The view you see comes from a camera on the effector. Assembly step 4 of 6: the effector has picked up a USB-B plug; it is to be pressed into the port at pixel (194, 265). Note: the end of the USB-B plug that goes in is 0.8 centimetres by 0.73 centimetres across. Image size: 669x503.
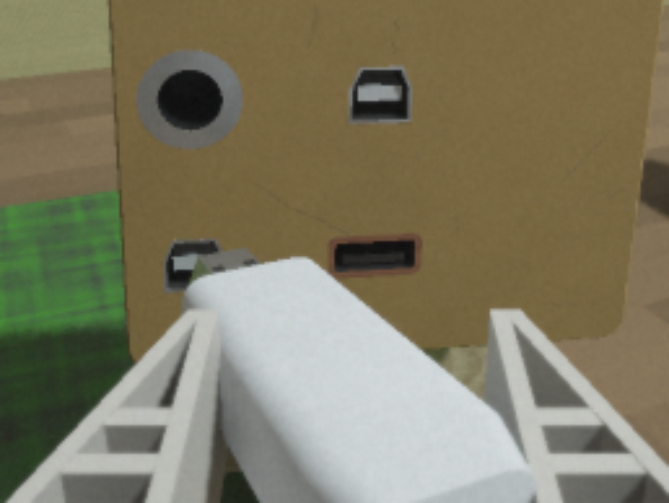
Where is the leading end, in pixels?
[223, 282]
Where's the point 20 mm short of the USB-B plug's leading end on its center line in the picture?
[278, 348]
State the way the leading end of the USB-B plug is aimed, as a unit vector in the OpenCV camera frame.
[-0.40, -0.07, 0.92]
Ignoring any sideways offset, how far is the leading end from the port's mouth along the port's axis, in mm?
27.4 mm
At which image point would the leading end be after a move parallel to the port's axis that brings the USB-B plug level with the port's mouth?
[222, 181]
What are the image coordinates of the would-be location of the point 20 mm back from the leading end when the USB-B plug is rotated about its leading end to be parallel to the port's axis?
[224, 395]
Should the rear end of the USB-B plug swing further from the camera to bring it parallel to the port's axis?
Yes
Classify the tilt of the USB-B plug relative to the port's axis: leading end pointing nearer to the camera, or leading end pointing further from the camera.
Further
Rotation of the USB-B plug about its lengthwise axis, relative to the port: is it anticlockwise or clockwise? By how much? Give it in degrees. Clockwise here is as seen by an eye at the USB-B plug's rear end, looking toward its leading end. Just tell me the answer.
Anticlockwise, 2 deg
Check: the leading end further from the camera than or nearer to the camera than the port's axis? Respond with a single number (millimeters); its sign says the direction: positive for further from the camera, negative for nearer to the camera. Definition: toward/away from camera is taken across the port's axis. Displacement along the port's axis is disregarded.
-13.6
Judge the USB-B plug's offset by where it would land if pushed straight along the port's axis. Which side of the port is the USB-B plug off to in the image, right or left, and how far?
Right, 3.7 mm
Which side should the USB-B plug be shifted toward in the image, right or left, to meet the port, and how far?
Left, 3.7 mm
